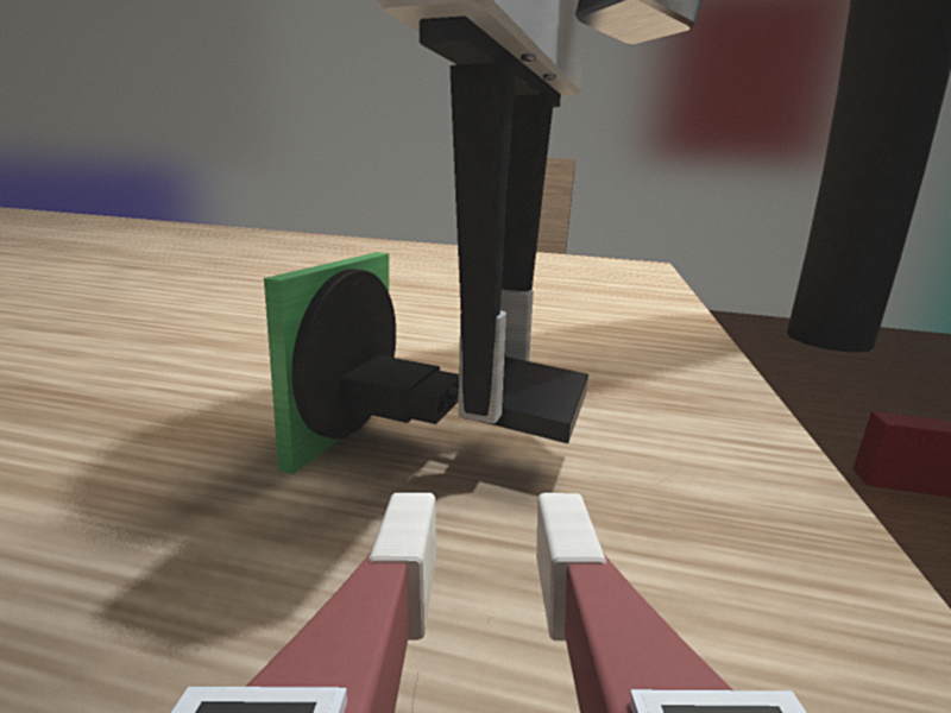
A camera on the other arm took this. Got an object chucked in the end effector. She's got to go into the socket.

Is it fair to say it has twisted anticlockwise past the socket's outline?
Yes

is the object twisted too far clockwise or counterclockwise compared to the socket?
counterclockwise

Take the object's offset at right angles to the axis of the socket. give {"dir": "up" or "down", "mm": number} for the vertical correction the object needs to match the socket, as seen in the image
{"dir": "down", "mm": 9}

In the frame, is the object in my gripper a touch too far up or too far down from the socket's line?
up

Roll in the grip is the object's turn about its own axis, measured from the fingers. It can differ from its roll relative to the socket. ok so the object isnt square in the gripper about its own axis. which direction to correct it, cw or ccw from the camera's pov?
cw

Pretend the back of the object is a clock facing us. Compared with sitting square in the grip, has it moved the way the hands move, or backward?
It has moved backward, 17°.

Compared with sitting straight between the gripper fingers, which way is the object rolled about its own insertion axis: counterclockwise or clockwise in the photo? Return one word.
counterclockwise

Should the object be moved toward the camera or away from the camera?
toward the camera

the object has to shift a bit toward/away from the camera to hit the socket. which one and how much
toward, 3 mm

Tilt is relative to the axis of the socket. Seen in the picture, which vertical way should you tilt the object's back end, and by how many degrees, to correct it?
Up, 2°

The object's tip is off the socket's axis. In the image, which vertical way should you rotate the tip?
Down

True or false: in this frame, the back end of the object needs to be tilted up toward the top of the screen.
True
